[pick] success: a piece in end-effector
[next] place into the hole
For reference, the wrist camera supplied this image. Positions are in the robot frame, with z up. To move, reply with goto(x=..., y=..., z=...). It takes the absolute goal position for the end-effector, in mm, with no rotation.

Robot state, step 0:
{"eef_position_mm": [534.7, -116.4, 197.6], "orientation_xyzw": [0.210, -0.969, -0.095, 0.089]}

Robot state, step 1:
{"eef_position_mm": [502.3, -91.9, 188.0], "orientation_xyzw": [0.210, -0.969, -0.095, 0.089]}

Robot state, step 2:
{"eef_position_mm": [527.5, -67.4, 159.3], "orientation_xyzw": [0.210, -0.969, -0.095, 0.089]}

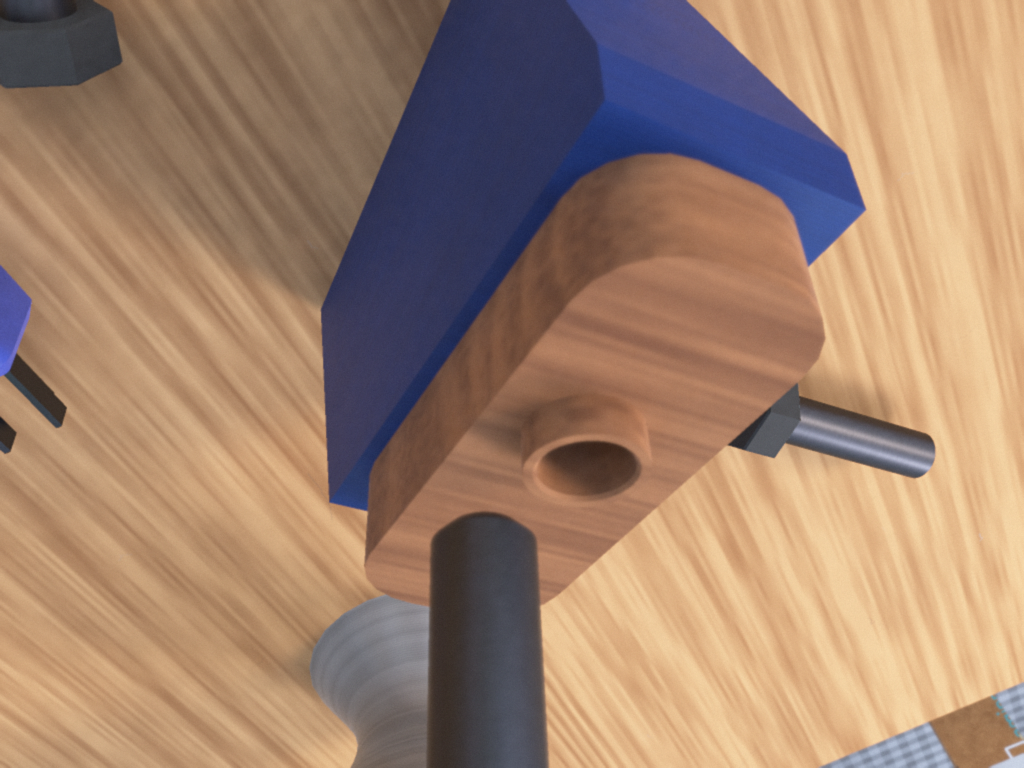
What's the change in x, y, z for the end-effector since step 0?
[-7.2, 49.0, -38.3]
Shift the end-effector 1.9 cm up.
goto(x=527.5, y=-67.4, z=178.3)
